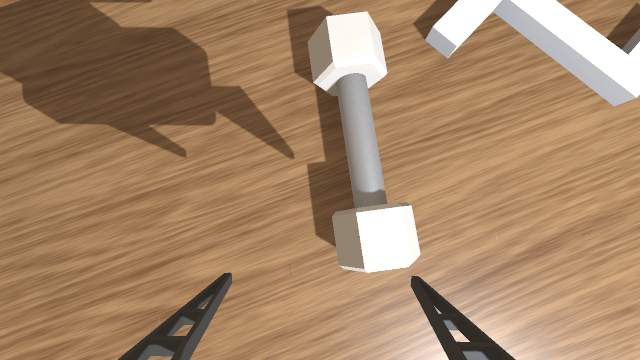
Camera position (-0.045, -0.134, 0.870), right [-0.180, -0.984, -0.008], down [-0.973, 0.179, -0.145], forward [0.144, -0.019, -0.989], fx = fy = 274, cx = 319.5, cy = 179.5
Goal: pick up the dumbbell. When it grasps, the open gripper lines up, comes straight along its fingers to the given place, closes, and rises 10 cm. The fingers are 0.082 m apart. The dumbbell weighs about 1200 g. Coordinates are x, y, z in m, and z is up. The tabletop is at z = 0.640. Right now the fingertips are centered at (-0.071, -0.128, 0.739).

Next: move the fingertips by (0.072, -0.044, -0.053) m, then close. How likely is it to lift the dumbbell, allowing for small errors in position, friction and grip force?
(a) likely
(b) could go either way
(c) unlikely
c

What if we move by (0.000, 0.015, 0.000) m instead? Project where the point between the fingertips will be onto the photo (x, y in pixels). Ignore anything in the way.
(289, 285)

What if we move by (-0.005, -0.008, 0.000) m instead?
(341, 286)
